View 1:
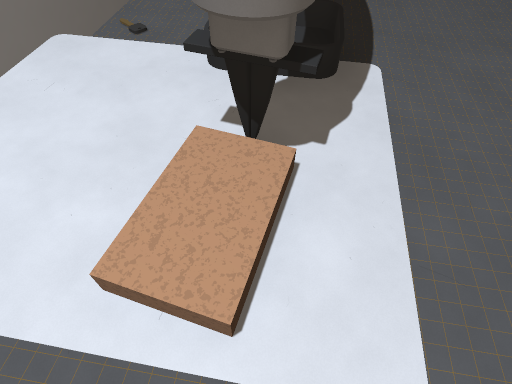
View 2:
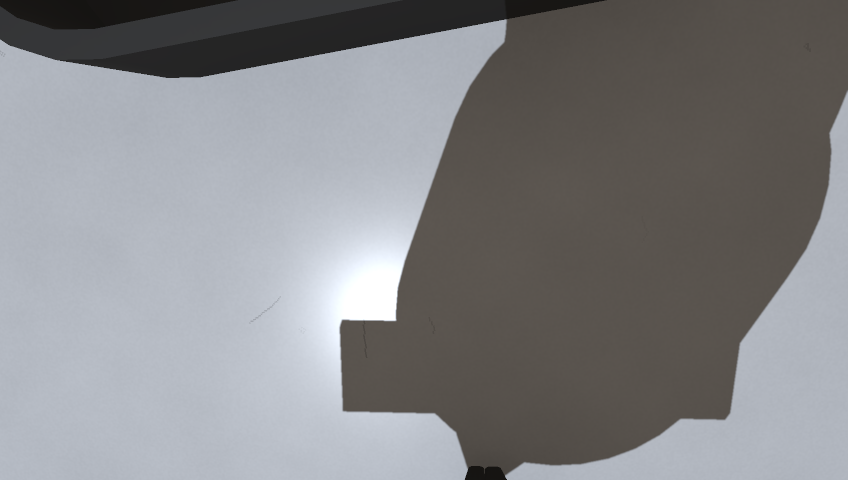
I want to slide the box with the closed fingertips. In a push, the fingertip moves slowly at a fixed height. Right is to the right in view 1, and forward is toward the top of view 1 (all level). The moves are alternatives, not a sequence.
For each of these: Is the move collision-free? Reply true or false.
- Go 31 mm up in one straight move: true
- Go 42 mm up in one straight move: true
